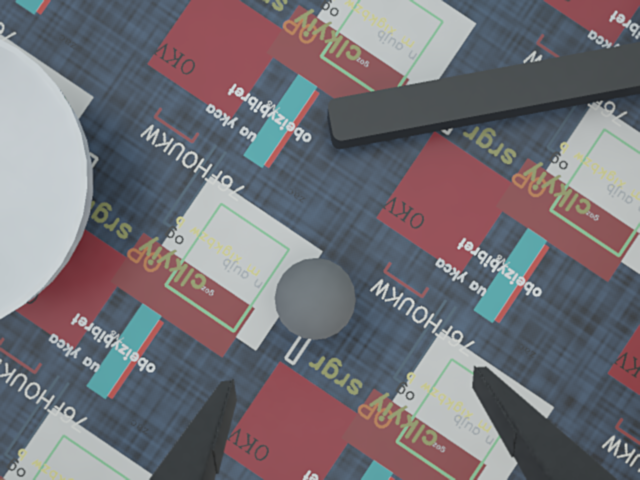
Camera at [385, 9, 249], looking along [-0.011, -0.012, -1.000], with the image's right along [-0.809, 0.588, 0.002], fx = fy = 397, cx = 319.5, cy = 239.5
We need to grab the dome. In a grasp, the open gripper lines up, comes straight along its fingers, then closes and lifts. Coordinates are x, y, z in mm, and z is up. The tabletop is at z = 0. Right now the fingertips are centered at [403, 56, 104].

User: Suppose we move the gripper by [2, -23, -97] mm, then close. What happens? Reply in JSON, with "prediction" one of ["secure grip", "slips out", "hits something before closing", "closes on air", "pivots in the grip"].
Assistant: {"prediction": "secure grip"}

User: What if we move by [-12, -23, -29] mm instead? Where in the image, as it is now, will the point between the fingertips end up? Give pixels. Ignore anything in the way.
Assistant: [338, 300]

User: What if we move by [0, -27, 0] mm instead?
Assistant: [310, 323]
